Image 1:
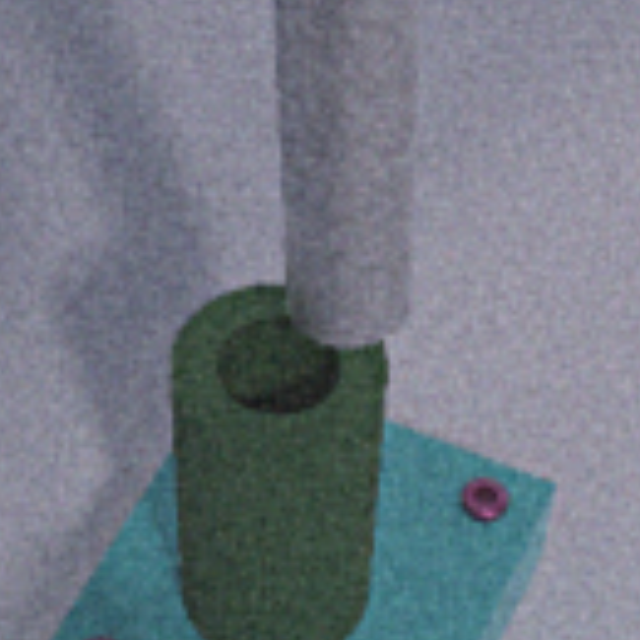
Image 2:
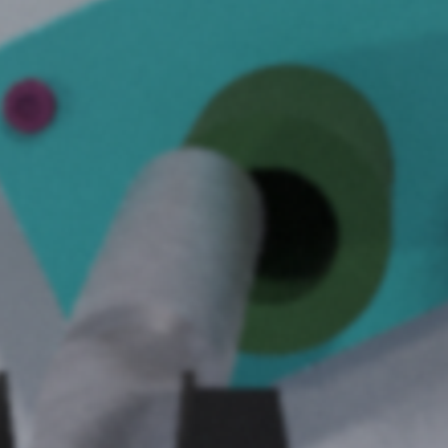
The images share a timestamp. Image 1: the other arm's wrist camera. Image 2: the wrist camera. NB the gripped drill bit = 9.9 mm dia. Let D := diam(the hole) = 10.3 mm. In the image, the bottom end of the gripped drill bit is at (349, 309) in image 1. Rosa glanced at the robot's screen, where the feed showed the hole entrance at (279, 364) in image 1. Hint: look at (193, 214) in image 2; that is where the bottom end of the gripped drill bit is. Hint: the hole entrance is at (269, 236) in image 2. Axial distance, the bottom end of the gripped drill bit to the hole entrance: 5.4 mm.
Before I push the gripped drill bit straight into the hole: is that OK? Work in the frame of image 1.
Not yet. Tilt the gripped drill bit's rear end 3 deg right and 3 deg closer to the camera, pivoting on its leading end. Shift the gripped drill bit 5.4 mm left and 1.5 mm closer to the camera. Then guide it straight in.
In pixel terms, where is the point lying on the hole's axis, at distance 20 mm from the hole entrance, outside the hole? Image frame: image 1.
(282, 191)
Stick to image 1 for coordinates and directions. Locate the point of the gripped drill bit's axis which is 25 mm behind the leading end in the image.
(346, 59)
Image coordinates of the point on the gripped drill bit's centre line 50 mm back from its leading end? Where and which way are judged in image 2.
(118, 443)
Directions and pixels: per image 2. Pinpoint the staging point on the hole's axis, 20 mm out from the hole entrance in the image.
(254, 289)
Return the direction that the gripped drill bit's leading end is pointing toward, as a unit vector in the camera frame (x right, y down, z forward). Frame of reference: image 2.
[0.00, -0.19, 0.98]
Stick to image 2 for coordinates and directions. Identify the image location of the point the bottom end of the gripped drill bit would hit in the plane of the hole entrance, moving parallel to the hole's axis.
(199, 202)
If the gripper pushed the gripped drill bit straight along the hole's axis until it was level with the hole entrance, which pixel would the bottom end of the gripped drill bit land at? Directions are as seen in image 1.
(346, 353)
